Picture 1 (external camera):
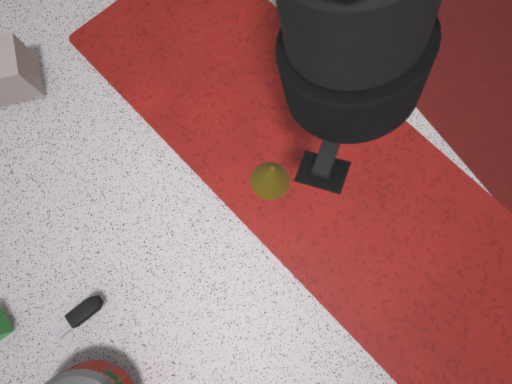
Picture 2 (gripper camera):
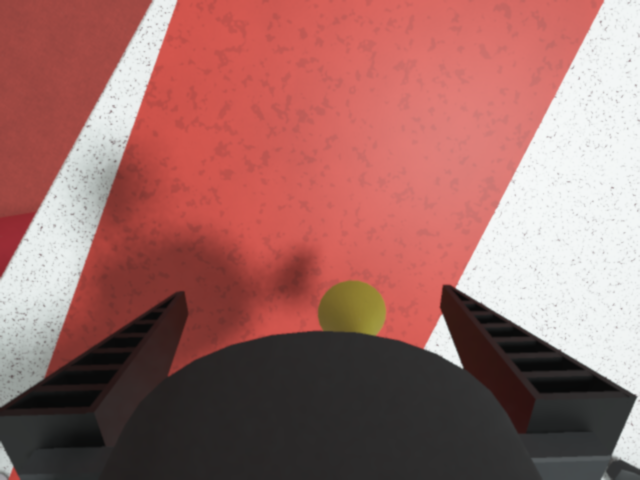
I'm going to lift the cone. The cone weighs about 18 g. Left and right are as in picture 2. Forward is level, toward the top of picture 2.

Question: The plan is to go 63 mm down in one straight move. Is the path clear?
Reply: Yes.
